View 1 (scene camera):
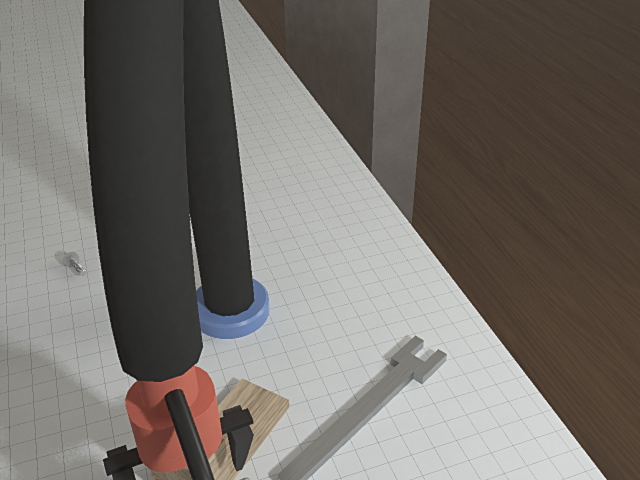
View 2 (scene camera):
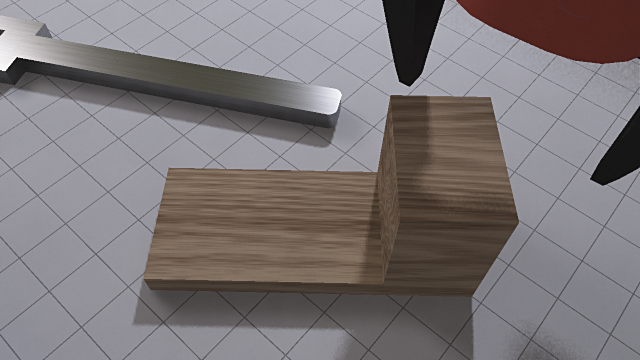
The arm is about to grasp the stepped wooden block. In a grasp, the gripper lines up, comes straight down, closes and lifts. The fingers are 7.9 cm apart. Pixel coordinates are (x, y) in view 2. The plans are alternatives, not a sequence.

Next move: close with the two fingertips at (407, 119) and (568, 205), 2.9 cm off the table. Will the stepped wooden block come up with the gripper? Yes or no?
No

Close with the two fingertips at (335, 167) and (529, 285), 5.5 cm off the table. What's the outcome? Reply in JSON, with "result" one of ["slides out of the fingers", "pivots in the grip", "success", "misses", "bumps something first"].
{"result": "slides out of the fingers"}

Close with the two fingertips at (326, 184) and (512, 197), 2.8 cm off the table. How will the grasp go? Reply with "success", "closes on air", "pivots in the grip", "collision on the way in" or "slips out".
success

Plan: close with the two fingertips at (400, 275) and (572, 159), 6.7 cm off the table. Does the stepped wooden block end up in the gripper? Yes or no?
No

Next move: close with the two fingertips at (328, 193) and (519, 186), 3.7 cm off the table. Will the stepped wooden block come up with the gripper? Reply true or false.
true
